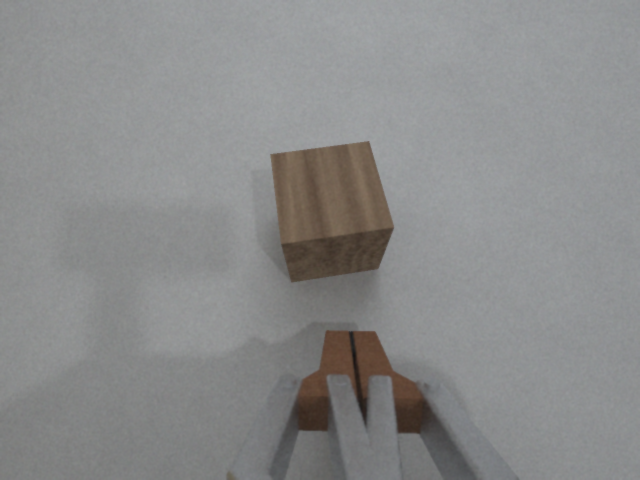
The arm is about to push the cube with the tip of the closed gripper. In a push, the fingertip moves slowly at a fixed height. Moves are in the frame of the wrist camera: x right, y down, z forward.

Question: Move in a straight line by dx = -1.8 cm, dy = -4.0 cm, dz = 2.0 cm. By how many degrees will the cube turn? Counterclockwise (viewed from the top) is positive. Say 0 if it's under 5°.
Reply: -17

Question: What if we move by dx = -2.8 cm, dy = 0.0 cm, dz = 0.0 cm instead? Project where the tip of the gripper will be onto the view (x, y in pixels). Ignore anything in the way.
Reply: (280, 342)

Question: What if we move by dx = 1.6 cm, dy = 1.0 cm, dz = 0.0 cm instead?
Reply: (390, 368)
